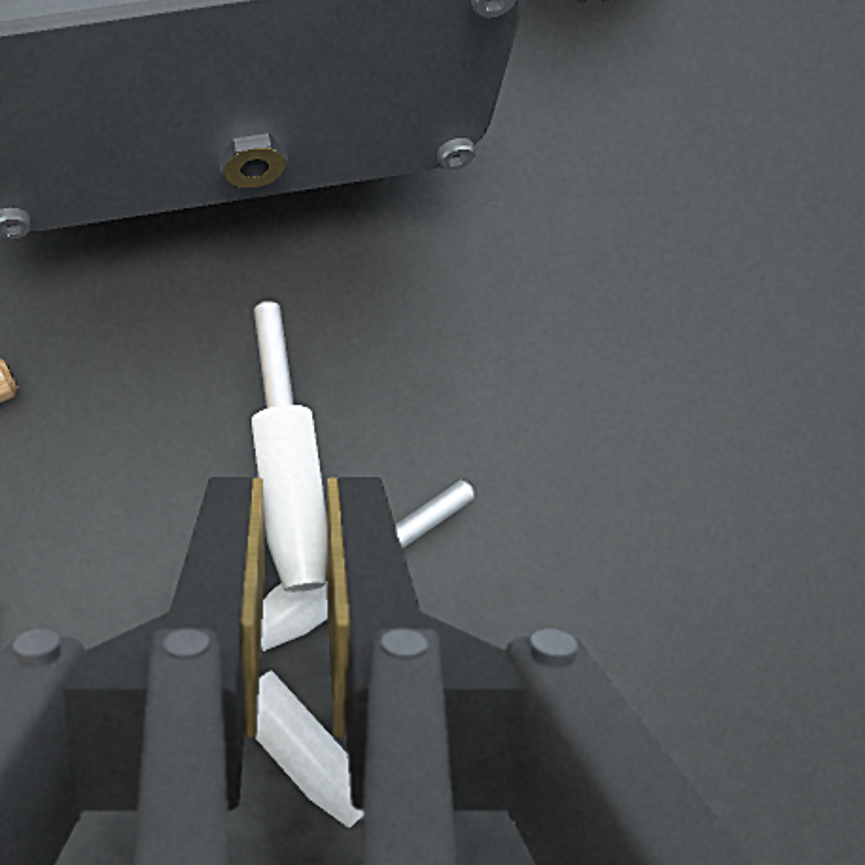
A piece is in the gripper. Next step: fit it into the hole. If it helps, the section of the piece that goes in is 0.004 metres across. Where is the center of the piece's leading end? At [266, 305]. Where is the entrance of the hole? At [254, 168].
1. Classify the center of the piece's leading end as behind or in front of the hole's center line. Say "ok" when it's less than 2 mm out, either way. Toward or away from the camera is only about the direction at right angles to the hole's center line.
ok

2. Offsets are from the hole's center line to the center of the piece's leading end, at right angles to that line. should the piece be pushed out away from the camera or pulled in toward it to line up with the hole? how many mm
pulled in toward the camera, 1.0 mm

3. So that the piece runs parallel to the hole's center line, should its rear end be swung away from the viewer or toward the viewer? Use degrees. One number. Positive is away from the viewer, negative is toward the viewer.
-2

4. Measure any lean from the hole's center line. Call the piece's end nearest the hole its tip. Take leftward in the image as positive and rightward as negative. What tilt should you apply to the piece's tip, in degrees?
3°
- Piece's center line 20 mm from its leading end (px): [283, 430]
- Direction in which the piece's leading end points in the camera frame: [-0.13, -0.96, 0.25]
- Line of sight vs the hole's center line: 54°
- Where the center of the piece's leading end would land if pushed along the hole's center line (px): [240, 175]
